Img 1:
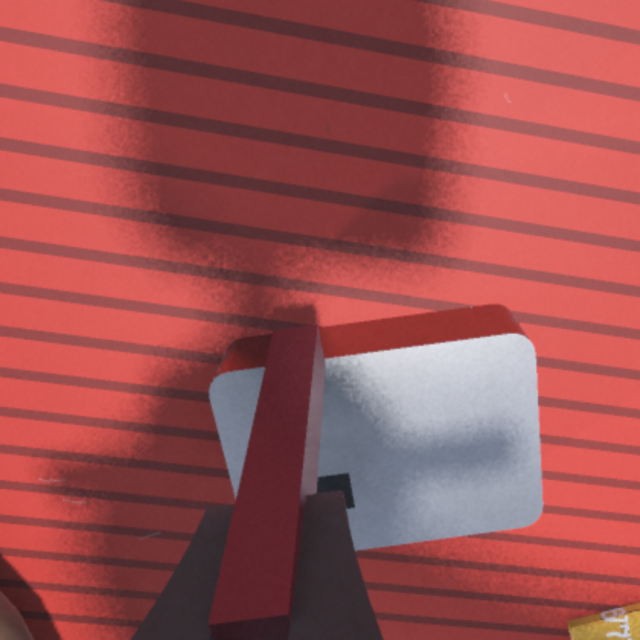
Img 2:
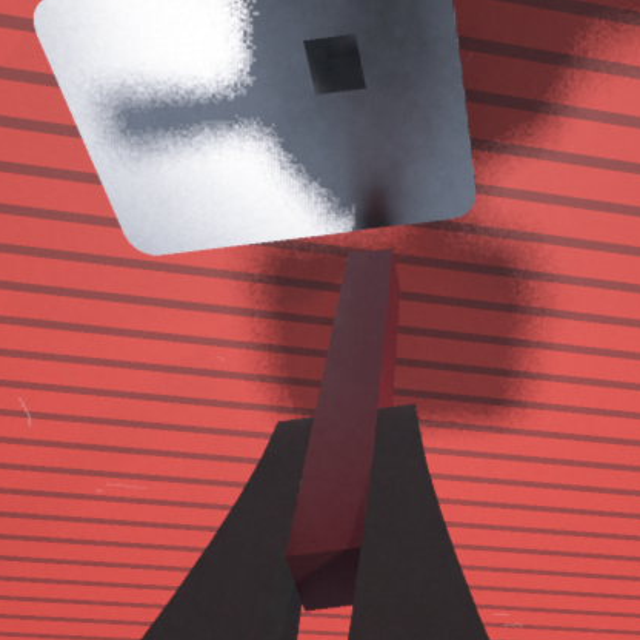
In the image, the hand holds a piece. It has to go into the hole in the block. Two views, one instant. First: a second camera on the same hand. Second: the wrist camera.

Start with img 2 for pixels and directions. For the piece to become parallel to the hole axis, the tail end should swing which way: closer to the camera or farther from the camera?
farther
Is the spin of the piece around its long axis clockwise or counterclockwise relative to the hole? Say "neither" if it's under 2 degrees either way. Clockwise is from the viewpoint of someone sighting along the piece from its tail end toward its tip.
neither
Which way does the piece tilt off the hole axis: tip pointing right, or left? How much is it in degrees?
right, 1.2 degrees
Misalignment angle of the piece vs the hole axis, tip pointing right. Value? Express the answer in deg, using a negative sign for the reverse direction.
+1.2
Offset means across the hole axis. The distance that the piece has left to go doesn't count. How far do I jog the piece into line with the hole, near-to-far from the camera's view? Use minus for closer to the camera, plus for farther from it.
-32.8 mm
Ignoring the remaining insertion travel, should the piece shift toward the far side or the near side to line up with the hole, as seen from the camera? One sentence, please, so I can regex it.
It should shift toward the near side.
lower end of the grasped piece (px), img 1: [299, 348]
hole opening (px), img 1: [332, 493]
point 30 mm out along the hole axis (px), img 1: [328, 565]
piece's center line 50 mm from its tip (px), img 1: [279, 490]
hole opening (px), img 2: [335, 65]
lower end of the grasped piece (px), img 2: [374, 271]
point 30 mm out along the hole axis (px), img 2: [316, 130]
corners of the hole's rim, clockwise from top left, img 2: [302, 40], [355, 33], [366, 88], [315, 95]
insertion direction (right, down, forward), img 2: [-0.06, -0.65, 0.76]
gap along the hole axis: 7.7 mm
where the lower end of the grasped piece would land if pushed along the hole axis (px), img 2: [376, 252]
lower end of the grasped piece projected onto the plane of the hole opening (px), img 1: [302, 336]
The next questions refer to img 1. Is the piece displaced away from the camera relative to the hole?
No
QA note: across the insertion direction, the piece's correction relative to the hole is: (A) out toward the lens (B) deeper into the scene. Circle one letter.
B
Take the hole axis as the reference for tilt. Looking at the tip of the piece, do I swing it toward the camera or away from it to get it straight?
Away
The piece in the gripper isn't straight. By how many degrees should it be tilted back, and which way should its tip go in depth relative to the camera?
5.8°, tip away from the camera
